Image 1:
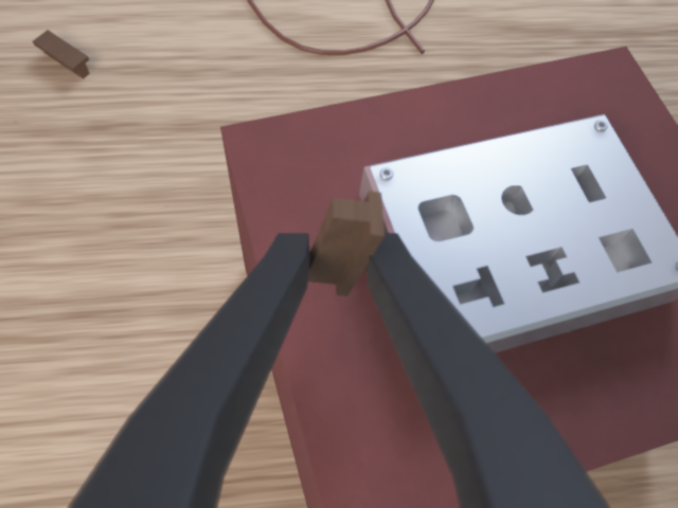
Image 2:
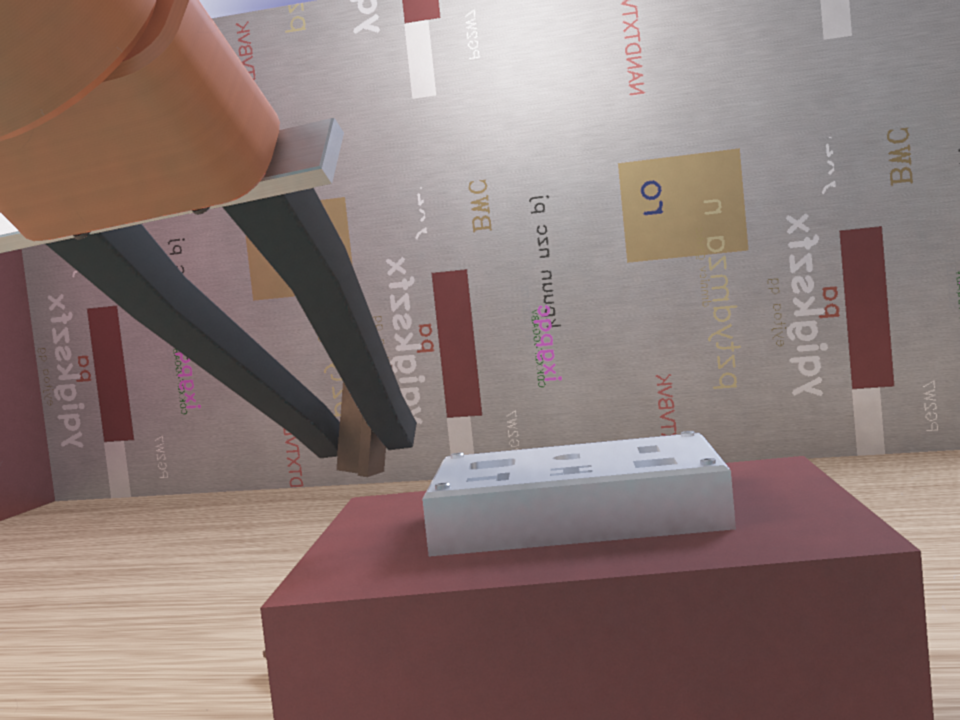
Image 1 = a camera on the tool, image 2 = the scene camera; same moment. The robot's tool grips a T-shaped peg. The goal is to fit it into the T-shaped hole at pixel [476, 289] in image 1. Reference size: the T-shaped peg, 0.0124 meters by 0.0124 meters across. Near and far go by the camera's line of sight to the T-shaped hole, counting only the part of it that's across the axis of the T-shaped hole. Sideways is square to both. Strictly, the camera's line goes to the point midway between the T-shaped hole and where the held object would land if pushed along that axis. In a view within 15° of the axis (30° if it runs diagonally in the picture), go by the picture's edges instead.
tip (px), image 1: (326, 274)
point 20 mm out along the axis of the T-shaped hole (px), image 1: (496, 260)
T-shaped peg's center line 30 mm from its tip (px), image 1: (353, 219)
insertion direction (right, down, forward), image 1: [-0.06, 0.44, 0.90]
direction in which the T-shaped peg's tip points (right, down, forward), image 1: [-0.24, 0.48, 0.85]
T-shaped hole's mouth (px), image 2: (488, 478)
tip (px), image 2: (358, 471)
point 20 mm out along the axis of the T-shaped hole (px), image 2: (481, 411)
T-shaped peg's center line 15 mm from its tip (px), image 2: (361, 424)
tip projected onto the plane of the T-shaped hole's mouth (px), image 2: (359, 481)
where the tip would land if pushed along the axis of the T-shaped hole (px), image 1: (325, 279)
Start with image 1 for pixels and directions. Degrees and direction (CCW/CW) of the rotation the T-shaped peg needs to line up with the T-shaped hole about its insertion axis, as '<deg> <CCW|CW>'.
17 CCW
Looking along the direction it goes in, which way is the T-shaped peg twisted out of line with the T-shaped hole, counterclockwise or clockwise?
It's twisted 17° clockwise out of line.
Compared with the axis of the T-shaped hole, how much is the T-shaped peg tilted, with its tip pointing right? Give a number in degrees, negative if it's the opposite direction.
-8
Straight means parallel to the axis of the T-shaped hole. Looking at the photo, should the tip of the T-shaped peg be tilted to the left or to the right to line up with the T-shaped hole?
To the right.
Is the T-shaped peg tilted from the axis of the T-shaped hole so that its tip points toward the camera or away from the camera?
toward
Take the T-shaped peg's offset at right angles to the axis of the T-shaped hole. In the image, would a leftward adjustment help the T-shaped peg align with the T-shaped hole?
No
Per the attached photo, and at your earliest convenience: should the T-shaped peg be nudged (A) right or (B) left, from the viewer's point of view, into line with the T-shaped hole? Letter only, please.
A
